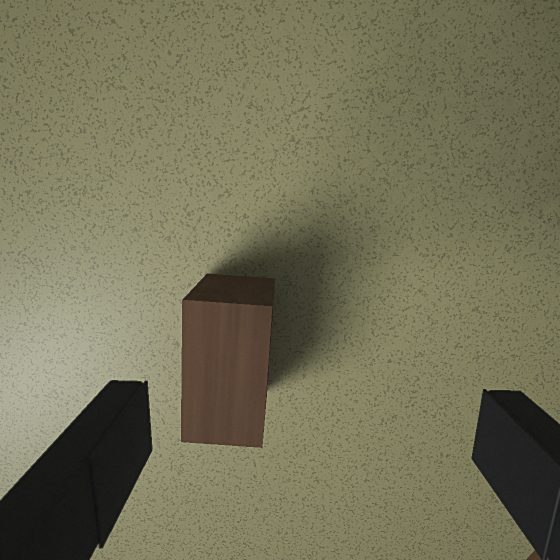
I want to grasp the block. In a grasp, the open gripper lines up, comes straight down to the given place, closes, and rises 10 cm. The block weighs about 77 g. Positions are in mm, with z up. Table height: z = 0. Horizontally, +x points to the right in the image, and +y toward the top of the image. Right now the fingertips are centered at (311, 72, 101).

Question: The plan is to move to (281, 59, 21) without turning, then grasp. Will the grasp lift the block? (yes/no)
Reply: yes

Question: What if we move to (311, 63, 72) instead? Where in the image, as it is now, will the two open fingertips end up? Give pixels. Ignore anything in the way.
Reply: (179, 391) and (434, 398)

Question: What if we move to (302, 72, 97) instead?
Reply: (126, 408) and (441, 416)

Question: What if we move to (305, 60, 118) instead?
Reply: (107, 498) and (481, 509)

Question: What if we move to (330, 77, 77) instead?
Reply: (227, 365) and (499, 371)

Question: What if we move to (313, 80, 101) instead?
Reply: (157, 394) and (489, 402)

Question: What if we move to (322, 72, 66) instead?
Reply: (211, 362) and (460, 368)

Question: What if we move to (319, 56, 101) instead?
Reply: (182, 462) and (498, 471)

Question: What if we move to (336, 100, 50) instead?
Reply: (249, 283) and (483, 289)
